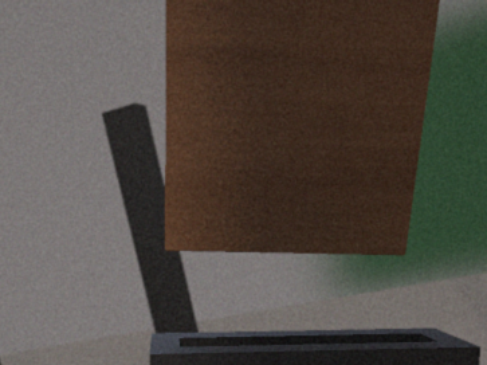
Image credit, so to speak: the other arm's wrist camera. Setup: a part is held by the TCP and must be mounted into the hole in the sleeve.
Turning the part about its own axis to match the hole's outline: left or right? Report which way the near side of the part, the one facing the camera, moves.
Right

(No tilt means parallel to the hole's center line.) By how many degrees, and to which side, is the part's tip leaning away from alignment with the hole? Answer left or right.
3.2 degrees, left

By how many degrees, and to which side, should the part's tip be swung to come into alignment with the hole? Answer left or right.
3.2 degrees, right

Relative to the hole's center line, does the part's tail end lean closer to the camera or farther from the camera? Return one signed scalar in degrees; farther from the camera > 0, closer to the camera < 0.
-10.0

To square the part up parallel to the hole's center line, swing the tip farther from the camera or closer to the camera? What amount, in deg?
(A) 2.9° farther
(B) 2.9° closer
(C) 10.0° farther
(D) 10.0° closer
D

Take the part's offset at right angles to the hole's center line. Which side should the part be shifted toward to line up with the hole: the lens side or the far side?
the lens side

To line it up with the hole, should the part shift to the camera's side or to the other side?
the camera's side

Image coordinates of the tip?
[283, 248]

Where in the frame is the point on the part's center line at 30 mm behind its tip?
[298, 30]

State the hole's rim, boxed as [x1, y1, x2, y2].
[179, 333, 438, 347]

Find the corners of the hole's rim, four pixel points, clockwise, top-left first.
[179, 337], [419, 333], [438, 341], [180, 347]

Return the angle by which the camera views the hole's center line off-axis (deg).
78.9°

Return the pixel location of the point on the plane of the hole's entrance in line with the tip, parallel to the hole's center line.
[282, 329]
